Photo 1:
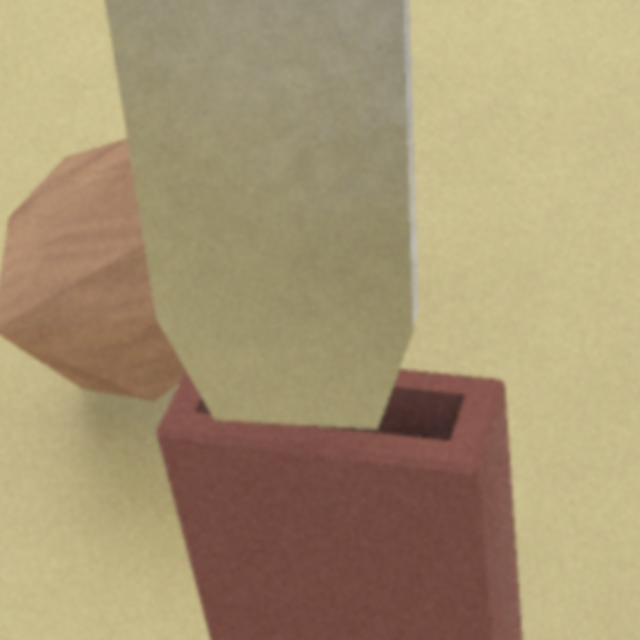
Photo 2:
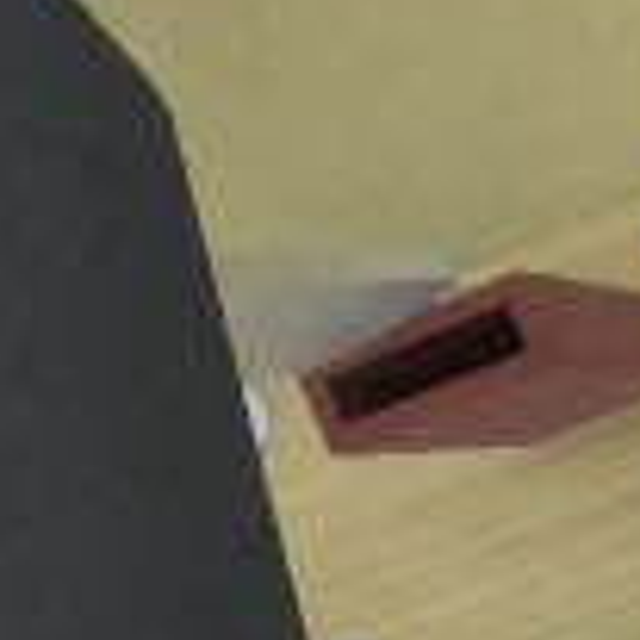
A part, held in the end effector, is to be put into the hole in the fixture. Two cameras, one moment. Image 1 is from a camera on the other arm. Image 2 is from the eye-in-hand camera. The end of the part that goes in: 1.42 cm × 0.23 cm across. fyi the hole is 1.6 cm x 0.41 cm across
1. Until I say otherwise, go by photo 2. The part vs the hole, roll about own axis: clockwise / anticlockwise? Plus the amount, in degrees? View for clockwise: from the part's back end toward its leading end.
8° anticlockwise
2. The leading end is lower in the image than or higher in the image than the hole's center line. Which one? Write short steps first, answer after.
Leading end at [401, 314], hole at [424, 364]
Gap along the axis ≈ 2.5 mm
Pushed straight in, it lands at [409, 314]
Its miss has a component of 50.0 px toward the top of the picture
Scale that way ≈ 12.79 px/mm
Offset = 50.0 / 12.79 = 3.9 mm
=> higher
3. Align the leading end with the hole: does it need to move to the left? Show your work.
Leading end at [401, 314], hole at [424, 364]
Gap along the axis ≈ 2.5 mm
Pushed straight in, it lands at [409, 314]
Its miss has a component of 13.3 px to the left
Scale that way ≈ 12.64 px/mm
Offset = 13.3 / 12.64 = 1.1 mm
=> no
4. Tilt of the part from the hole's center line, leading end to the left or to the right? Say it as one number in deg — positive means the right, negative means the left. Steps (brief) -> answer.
Leading end at [401, 314]
30 mm back along its center line: [271, 319]
If it were straight, that would be at [293, 303]
The difference has a component of 22.0 px to the left
At about 13.98 px/mm, that's 22.0 / 13.98 = 1.6 mm
Its back end leans asin(1.6 / 30) = 3° that way, so its leading end points to the right
=> 3
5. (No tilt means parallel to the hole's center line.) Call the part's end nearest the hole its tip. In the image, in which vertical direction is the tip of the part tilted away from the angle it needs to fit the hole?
Up
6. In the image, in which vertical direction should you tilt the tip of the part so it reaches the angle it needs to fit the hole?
Down
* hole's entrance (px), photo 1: [328, 403]
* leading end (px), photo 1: [296, 417]
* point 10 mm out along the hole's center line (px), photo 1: [307, 274]
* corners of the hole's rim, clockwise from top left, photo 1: [215, 367], [466, 394], [450, 441], [194, 412]
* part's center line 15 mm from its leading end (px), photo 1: [277, 209]
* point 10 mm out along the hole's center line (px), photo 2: [392, 363]
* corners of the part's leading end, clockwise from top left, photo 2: [347, 338], [447, 276], [455, 289], [355, 350]
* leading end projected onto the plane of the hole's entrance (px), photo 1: [302, 448]
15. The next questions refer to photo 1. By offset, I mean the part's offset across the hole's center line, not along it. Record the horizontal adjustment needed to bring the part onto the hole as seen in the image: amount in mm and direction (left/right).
2.0 mm right
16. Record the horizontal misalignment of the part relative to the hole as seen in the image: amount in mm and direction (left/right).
2.0 mm left
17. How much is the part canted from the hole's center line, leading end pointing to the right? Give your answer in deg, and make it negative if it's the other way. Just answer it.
-4
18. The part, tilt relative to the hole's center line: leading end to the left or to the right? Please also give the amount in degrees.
4° left
